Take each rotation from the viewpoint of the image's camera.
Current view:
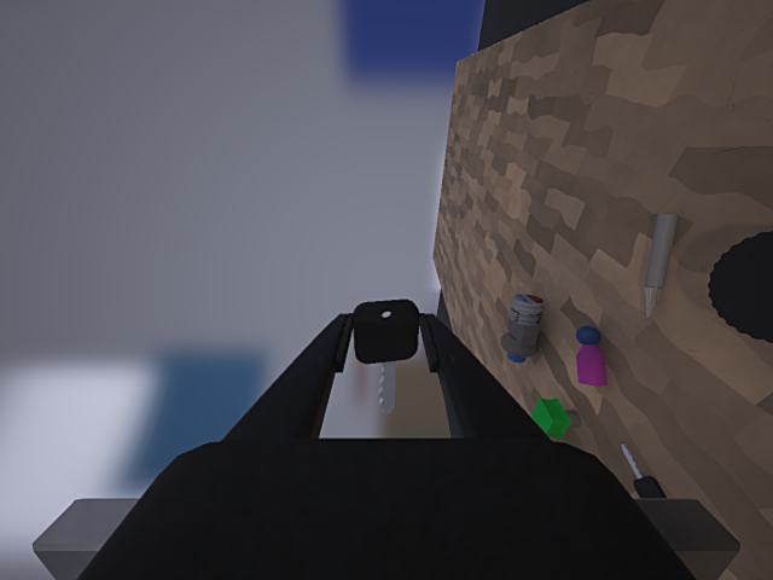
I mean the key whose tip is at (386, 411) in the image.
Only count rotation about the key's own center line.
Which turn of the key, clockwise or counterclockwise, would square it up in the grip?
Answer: Clockwise
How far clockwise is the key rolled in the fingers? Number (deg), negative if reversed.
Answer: -11
